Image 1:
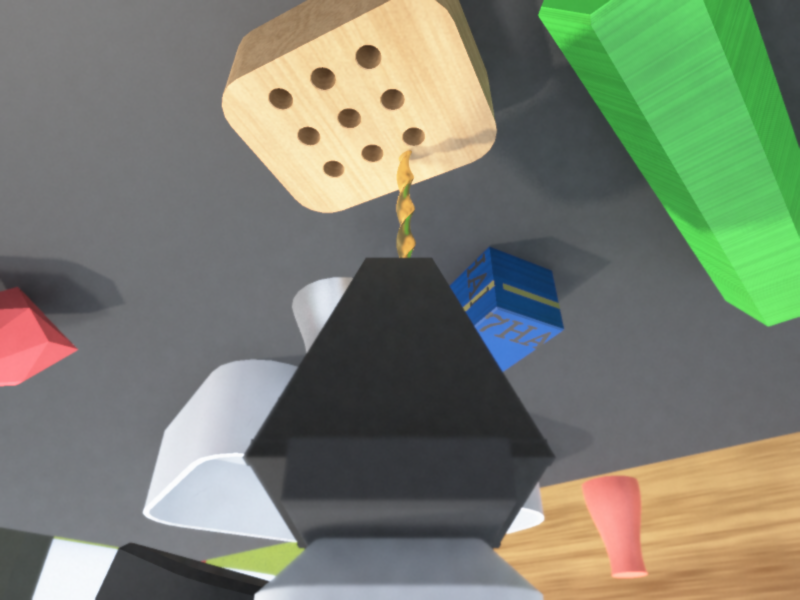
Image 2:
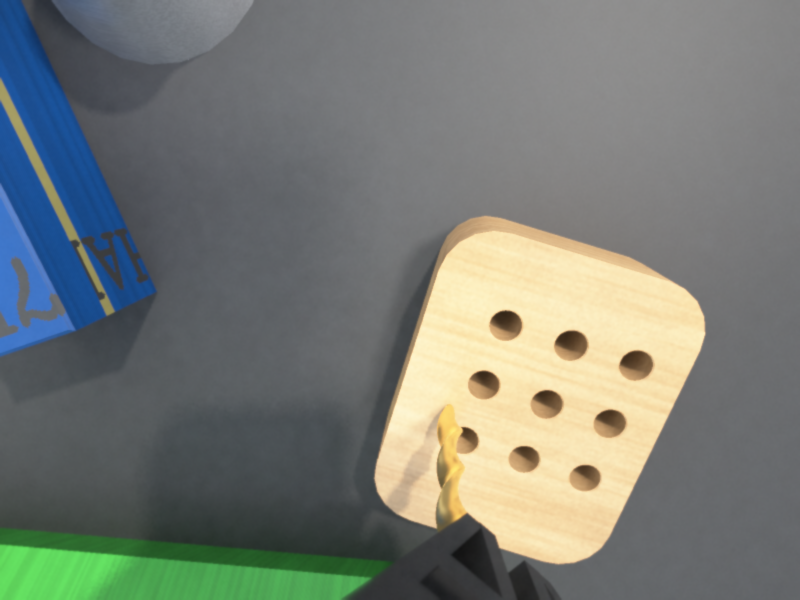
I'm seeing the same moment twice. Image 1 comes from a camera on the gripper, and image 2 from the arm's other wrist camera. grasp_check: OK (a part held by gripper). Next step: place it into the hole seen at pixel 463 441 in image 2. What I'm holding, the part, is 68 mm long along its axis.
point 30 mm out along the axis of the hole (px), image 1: (416, 229)
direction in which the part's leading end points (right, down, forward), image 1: [0.00, -0.80, 0.60]
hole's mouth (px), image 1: (413, 137)
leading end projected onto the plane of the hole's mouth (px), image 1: (405, 155)
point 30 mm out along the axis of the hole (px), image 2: (468, 566)
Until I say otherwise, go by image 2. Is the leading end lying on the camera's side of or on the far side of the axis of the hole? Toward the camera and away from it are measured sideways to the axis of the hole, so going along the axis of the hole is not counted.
camera's side
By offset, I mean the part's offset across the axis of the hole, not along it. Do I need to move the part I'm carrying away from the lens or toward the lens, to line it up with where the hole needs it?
I need to move it away from the lens.
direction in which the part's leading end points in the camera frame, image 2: [0.08, -0.28, 0.96]
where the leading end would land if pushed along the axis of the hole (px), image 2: (449, 414)
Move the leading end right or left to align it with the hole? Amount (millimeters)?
2.3 mm right
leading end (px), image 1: (405, 155)
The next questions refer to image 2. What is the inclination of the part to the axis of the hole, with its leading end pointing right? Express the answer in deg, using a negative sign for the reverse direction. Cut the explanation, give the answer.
-1
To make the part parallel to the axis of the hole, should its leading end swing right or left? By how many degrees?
1 degree right
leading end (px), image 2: (449, 414)
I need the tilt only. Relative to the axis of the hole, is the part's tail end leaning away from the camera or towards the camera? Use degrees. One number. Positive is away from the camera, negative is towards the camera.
1
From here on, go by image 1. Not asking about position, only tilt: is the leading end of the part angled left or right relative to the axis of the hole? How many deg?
0 degrees
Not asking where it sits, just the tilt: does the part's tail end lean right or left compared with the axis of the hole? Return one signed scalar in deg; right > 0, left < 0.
0
